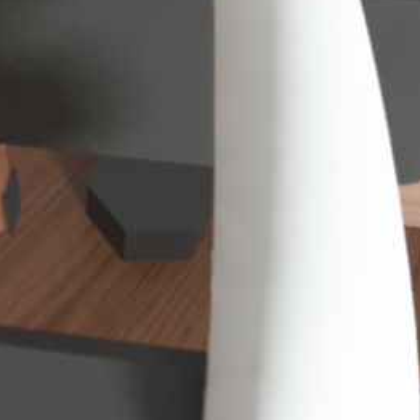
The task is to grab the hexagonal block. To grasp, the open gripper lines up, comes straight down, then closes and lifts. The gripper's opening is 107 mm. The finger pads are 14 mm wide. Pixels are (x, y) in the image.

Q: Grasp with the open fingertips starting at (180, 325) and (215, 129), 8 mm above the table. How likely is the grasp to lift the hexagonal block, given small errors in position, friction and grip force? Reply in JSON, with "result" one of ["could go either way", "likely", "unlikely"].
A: {"result": "could go either way"}
